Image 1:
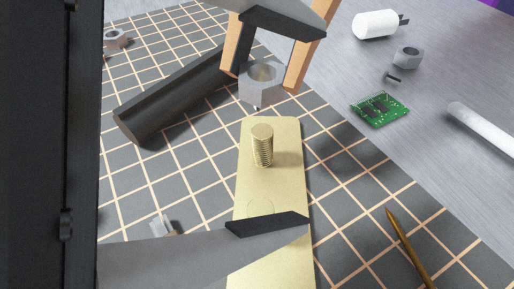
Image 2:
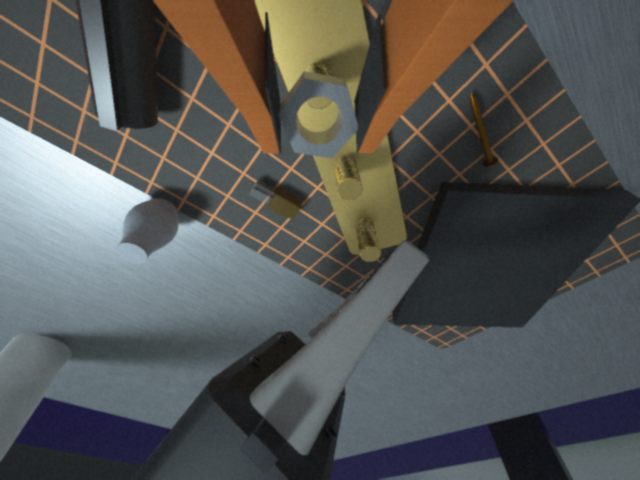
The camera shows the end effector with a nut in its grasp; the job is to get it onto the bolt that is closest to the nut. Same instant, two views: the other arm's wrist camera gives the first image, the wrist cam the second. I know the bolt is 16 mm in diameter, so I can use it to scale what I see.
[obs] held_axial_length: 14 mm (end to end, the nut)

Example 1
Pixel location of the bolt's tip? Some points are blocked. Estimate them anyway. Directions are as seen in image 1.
(262,130)

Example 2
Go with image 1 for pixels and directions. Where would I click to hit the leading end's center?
(261,91)

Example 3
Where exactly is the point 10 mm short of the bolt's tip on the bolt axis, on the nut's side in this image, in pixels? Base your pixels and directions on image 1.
(262,120)

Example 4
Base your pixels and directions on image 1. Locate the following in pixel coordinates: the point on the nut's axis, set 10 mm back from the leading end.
(262,77)

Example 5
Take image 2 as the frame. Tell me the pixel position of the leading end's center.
(317,110)

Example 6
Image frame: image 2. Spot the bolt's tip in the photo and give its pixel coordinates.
(318,92)

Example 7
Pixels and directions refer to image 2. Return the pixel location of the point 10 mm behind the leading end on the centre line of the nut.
(318,118)

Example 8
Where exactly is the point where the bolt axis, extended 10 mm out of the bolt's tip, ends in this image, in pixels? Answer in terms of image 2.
(318,98)

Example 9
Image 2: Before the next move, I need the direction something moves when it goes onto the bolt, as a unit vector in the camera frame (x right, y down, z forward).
[-0.01, -0.65, 0.76]

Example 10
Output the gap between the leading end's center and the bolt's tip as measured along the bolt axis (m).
0.0329

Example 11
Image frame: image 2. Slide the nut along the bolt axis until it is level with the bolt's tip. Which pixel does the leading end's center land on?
(317,90)

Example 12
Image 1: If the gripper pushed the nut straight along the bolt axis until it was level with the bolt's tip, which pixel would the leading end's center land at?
(262,129)

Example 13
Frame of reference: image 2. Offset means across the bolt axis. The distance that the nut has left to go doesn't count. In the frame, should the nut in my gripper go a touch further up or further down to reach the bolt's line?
down

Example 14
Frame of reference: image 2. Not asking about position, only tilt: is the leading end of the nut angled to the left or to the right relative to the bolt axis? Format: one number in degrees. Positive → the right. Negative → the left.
-3

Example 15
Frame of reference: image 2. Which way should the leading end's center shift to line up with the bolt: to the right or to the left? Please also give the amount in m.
0.0005 m right

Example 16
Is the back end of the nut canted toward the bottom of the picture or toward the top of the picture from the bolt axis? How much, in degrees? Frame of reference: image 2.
1° up
